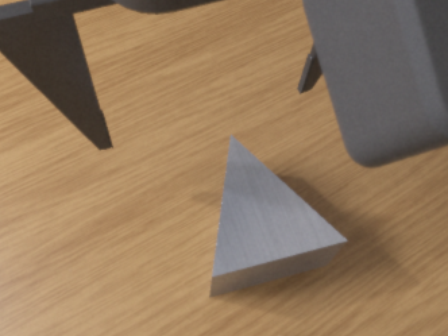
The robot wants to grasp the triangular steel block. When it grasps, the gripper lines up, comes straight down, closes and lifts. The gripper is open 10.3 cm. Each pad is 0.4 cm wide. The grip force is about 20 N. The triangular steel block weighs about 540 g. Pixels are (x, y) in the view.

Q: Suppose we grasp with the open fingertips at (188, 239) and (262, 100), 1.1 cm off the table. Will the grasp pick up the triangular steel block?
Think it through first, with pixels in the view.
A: Way in: clear.
The fingers overlap it by 1.9 cm from their tips.
They meet a corner or a slope.
That's too steep for friction to hold.
Answer: No
